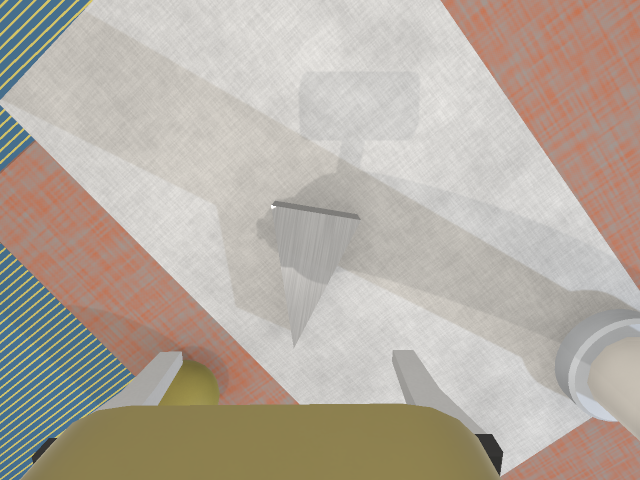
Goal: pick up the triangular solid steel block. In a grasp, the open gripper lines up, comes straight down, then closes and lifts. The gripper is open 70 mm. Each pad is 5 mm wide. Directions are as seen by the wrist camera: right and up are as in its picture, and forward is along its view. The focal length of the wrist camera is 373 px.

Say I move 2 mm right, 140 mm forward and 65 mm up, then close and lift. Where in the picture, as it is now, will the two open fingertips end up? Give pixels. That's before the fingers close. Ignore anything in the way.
[258, 203] and [356, 203]

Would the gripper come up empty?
Yes

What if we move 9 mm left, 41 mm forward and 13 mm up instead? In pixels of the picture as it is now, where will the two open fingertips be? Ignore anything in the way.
[196, 299] and [354, 298]

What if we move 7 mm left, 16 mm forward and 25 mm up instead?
[180, 277] and [365, 276]
